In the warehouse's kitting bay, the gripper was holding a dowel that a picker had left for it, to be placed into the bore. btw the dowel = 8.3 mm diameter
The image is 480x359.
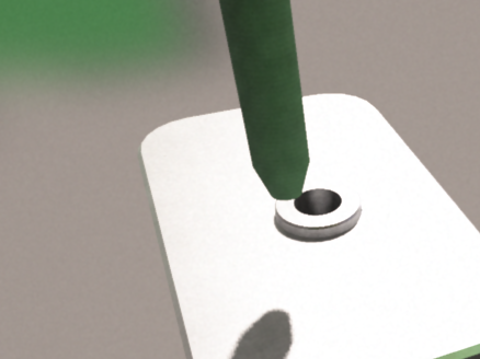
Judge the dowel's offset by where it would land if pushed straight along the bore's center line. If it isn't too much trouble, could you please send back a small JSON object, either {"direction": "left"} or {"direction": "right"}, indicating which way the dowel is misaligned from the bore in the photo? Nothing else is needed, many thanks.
{"direction": "left"}
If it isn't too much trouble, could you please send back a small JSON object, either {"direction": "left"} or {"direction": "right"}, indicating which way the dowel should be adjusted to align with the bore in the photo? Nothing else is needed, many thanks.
{"direction": "right"}
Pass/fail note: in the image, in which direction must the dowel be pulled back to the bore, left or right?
Right
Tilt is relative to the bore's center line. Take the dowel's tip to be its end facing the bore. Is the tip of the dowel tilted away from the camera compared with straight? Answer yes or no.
no
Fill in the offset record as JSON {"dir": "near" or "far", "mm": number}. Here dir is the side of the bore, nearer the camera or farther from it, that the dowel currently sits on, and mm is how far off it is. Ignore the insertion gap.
{"dir": "near", "mm": 14.5}
